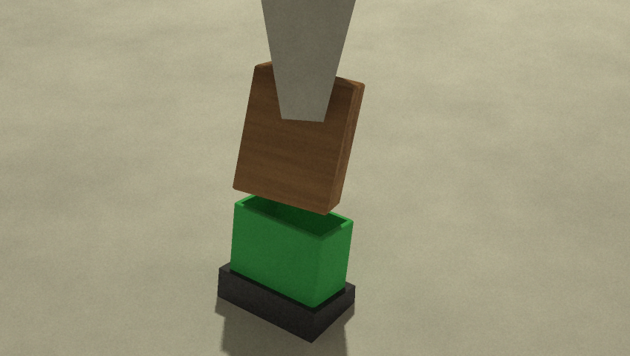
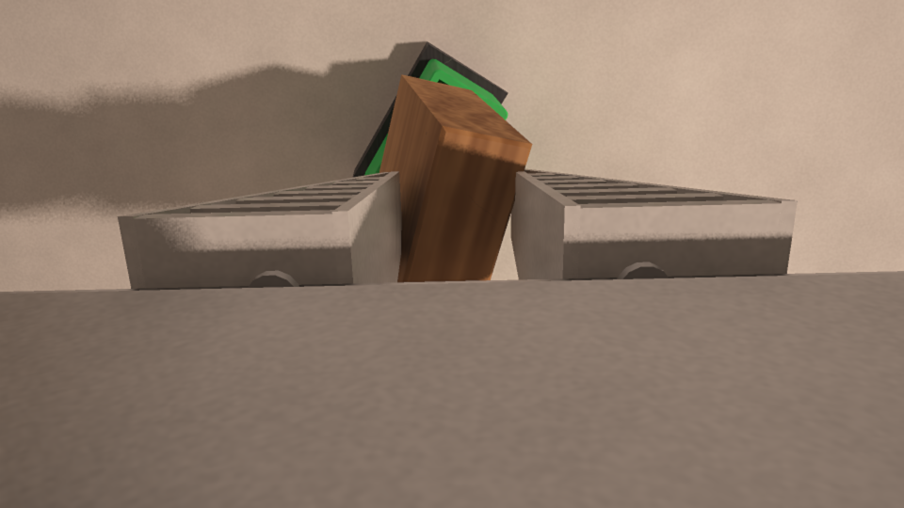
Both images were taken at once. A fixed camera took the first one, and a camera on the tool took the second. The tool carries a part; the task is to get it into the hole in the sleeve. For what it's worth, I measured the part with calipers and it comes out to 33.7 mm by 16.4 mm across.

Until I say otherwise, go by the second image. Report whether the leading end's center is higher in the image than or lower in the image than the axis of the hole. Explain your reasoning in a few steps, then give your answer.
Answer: Leading end at (418, 153), hole at (432, 158)
Gap along the axis ≈ 6.9 mm
Pushed straight in, it lands at (418, 147)
Its miss has a component of 11.9 px toward the top of the picture
Scale that way ≈ 4.07 px/mm
Offset = 11.9 / 4.07 = 2.9 mm
Answer: higher

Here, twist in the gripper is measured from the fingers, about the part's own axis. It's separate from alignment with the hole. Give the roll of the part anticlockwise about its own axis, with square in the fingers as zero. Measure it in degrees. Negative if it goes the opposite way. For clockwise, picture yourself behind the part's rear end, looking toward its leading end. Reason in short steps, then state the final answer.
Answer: Across its leading end, its midline runs from (387, 147) to (449, 159)
Square in the fingers, that would run from (386, 156) to (450, 150)
So it's rolled about 16° clockwise
Answer: -16

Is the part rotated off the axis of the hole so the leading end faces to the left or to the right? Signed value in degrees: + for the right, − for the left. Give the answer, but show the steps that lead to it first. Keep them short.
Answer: Leading end at (418, 153)
30 mm back along its center line: (447, 200)
If it were straight, that would be at (422, 188)
The difference has a component of 24.5 px to the right
At about 5.2 px/mm, that's 24.5 / 5.2 = 4.7 mm
Its rear end leans asin(4.7 / 30) = 9° that way, so its leading end points to the left
Answer: -9

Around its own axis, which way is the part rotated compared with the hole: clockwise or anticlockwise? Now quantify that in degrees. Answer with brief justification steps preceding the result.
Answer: Across its leading end, its midline runs from (387, 147) to (449, 159)
Matched to the hole, that would run from (390, 138) to (445, 167)
So it's rolled about 17° anticlockwise
Answer: anticlockwise, 17°

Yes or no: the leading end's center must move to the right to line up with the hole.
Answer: yes

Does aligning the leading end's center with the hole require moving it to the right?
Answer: yes

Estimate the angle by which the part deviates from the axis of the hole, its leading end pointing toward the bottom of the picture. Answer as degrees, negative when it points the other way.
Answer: -5

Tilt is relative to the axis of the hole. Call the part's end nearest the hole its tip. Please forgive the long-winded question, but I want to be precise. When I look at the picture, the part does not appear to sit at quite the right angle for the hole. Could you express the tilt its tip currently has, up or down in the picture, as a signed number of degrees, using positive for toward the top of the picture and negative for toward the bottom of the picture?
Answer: +5°
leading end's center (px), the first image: (286, 197)
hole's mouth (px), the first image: (293, 211)
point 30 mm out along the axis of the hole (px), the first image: (302, 131)
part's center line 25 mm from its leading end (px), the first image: (300, 127)
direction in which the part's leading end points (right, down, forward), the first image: [-0.20, 0.94, 0.27]
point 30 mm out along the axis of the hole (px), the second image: (439, 193)
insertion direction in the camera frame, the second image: [-0.07, -0.36, 0.93]
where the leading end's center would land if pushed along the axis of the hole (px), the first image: (284, 215)
